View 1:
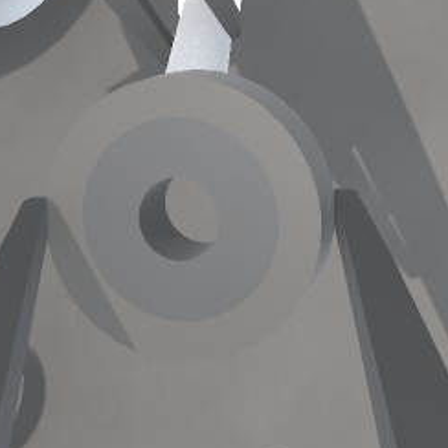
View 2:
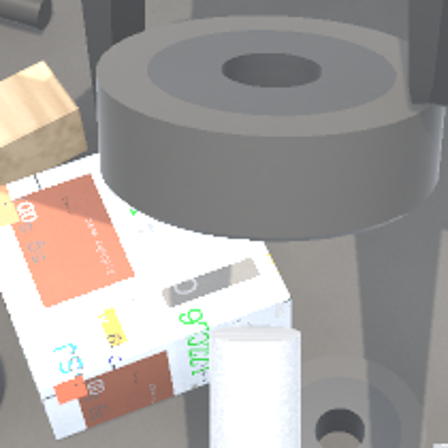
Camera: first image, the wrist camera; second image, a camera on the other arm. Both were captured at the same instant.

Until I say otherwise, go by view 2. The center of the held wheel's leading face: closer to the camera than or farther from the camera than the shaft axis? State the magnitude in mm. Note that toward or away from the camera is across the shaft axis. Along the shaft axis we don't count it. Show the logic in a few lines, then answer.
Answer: View 2: leading end at (268, 170), shaft at (255, 333)
View 1: leading end at (202, 203), shaft at (189, 111)
Let g be the gap along the axis, d the offset away from view 2's camera, and s the offset to the right in view 2
s ≈ 1.4 mm
In view 2 it looks 17.2 mm out along the axis: 0.98 g + 0.18 d = 17.2
In view 1 it looks 3.9 mm across the axis (right is positive): 0.71 d - 0.7 s = 3.9
Solving: g = 16.3 mm, d = 6.9 mm
=> 6.9 mm farther

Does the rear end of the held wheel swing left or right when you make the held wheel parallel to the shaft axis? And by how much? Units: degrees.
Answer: 1° left

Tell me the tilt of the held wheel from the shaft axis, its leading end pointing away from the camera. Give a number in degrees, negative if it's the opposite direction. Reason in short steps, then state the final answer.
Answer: If it were straight, the held wheel would be seen about 86° from end-on
It's seen about 66° from end-on
Its rear end leans 86 - 66 = 20° closer to the camera, so its leading end points farther from the camera
=> 20

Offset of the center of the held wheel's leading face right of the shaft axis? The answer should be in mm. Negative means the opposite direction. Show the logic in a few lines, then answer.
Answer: Leading end at (268, 170), shaft at (255, 333)
Gap along the axis ≈ 16.2 mm
Pushed straight on, it lands at (268, 321)
Its miss has a component of 13.7 px right
Scale that way ≈ 9.54 px/mm
Offset = 13.7 / 9.54 = 1.4 mm
=> 1.4
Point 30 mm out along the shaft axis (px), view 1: (172, 204)
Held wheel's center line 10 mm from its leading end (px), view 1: (180, 217)
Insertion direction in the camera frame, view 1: [0.06, -0.27, 0.96]
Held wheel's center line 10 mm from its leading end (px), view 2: (271, 79)
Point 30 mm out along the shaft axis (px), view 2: (254, 33)
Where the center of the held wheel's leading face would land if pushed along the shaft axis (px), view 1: (209, 153)

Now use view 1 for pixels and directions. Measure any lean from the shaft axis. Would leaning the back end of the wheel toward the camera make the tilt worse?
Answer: Yes
